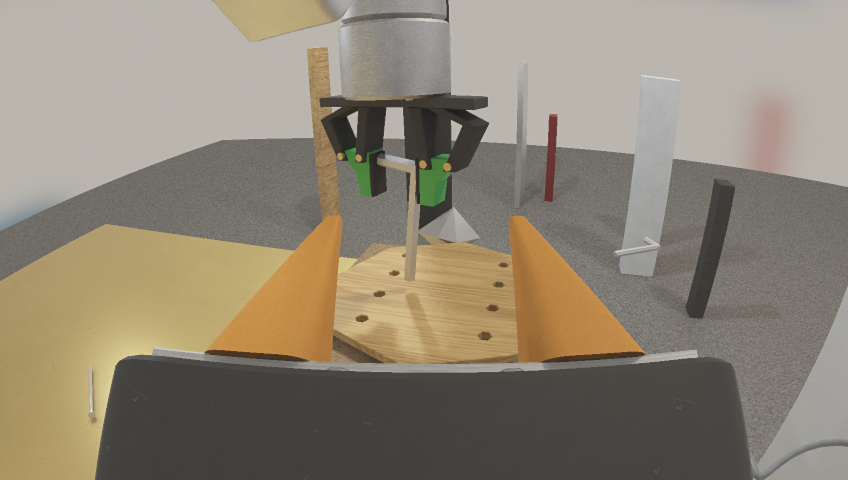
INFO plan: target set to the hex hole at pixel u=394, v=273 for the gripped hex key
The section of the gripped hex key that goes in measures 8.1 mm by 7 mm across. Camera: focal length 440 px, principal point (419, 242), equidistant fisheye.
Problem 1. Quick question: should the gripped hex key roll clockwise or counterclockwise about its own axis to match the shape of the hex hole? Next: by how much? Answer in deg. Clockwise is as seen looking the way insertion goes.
Unclear from this view: somewhere between 9 degrees counterclockwise and 47 degrees counterclockwise. A closer look or another angle would help.
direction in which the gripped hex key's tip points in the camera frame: [-0.07, 0.90, 0.44]

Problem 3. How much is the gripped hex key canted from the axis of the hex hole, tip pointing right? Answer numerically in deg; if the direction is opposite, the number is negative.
-5

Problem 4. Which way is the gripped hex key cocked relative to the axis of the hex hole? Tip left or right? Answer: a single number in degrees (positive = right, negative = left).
-5

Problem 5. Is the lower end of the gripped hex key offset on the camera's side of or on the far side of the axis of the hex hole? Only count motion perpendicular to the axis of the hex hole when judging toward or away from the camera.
camera's side

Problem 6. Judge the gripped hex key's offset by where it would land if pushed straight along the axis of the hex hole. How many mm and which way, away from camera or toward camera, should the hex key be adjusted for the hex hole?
25.5 mm away from the camera.

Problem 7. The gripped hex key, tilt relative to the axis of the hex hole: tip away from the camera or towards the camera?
away
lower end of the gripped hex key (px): (409, 279)
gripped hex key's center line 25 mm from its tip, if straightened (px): (408, 244)
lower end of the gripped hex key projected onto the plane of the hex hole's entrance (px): (410, 290)
